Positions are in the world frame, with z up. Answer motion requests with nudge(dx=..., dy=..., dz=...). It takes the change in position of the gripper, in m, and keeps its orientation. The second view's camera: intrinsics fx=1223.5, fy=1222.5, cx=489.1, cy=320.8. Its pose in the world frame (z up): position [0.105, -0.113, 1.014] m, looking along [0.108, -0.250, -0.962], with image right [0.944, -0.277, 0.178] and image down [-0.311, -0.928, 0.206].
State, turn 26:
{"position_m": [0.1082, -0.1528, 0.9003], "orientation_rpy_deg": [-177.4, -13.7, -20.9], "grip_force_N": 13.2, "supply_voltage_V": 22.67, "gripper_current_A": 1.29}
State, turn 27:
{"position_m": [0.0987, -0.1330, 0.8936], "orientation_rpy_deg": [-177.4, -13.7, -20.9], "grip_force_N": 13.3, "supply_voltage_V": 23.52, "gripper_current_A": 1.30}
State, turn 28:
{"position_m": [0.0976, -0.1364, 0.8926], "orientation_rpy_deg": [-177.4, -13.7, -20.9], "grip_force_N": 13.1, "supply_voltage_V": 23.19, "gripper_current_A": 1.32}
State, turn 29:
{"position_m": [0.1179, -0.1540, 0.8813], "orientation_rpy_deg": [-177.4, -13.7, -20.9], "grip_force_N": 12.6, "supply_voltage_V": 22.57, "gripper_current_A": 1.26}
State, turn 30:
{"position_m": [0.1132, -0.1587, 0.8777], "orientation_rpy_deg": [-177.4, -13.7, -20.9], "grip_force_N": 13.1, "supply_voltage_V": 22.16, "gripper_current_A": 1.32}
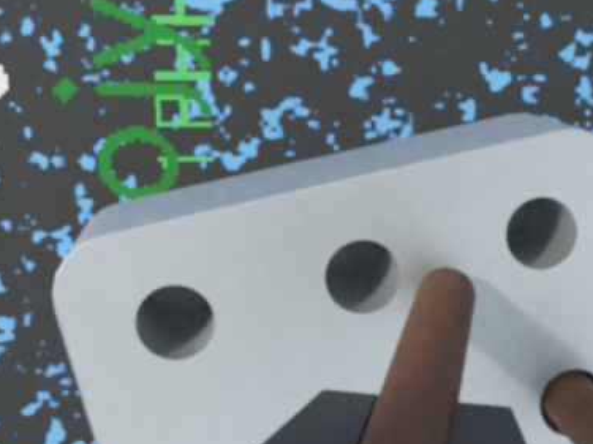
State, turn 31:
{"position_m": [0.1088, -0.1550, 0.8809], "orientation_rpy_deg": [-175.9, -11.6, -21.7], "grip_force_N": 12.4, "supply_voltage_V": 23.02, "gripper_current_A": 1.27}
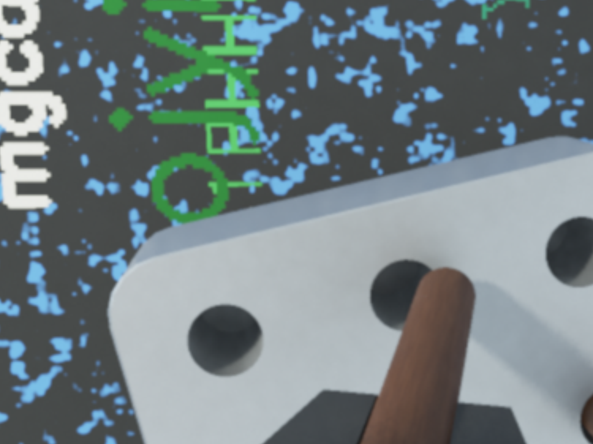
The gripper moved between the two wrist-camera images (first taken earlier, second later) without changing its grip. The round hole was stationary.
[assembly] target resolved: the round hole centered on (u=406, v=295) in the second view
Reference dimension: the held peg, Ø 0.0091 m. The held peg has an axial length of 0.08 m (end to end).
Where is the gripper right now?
[0.1088, -0.1550, 0.8809]

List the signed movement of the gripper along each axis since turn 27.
[0.0101, -0.0220, -0.0127]

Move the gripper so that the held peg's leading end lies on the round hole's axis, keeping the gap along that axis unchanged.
nudge(dx=-0.0056, dy=0.0002, dz=0.0000)
